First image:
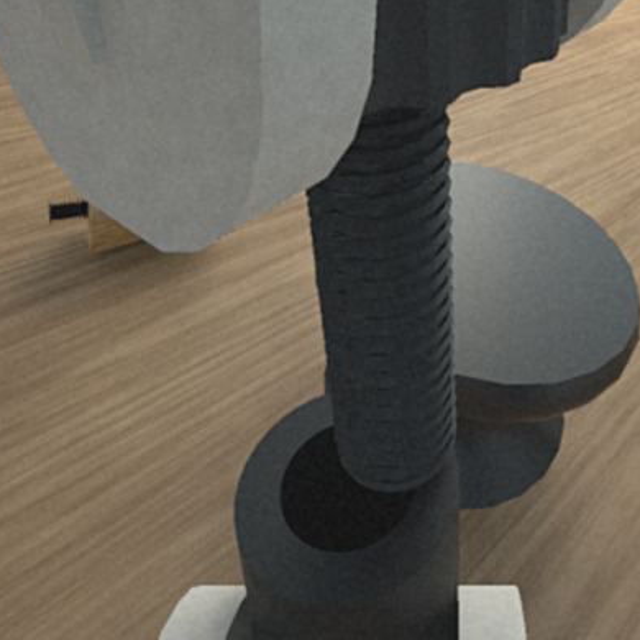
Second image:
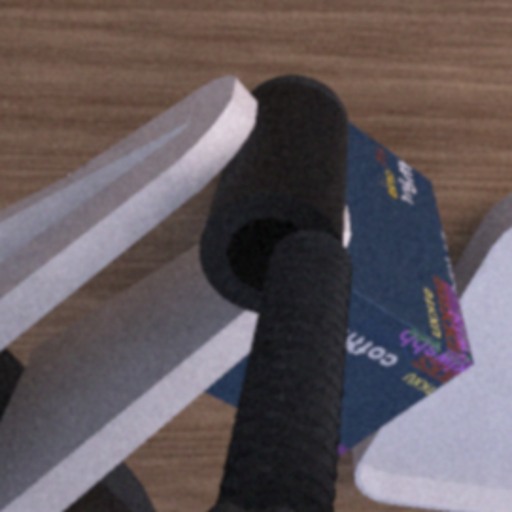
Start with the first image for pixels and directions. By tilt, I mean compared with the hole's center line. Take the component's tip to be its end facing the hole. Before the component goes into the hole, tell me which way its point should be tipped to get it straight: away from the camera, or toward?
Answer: Toward

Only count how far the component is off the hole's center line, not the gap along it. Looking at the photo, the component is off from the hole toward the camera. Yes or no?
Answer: No

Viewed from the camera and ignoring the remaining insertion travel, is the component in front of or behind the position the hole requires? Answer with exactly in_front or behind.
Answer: behind

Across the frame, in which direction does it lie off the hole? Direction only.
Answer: right
